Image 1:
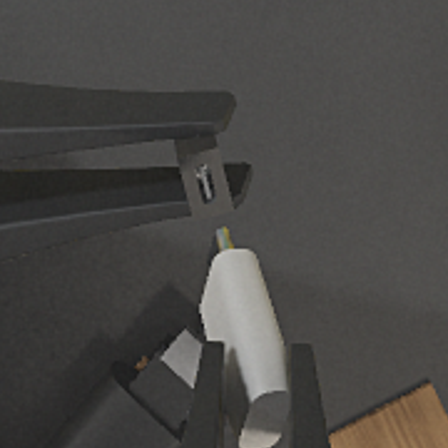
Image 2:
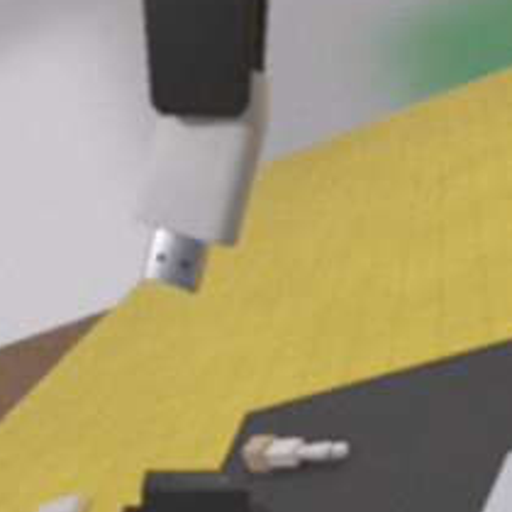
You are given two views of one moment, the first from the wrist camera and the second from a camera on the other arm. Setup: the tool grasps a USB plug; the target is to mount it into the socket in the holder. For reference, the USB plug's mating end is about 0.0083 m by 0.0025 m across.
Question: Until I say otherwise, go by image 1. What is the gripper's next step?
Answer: Tilt the USB plug's back end 2.8° to the left and 14.9° nearer to the camera, pivoting on its tip. Roll it 22.0° anticlockwise, as seen from its back end. Shift the USB plug 3.4 mm further from the camera. Then guide it straight in.
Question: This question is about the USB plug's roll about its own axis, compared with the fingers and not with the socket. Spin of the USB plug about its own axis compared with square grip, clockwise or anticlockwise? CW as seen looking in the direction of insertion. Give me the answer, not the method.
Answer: clockwise
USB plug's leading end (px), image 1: [217, 246]
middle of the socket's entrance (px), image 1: [205, 184]
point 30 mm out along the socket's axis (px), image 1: [226, 283]
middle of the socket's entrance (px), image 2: [195, 478]
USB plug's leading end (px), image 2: [169, 286]
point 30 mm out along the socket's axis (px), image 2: [195, 247]
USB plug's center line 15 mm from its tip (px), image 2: [198, 176]
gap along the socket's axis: 24.9 mm
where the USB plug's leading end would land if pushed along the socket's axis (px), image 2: [169, 478]
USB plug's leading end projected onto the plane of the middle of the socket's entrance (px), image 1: [201, 169]
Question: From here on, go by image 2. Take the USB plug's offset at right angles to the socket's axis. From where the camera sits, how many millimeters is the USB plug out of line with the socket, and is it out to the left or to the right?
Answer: 3.4 mm, to the left
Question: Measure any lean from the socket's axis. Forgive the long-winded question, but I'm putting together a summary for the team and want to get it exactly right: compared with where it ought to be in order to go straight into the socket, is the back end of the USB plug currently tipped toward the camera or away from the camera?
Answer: Away
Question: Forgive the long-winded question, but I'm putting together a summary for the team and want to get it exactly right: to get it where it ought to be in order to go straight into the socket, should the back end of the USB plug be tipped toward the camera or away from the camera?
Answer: Toward
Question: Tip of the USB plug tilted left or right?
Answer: Left
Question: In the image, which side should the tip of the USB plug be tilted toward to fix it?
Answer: Right
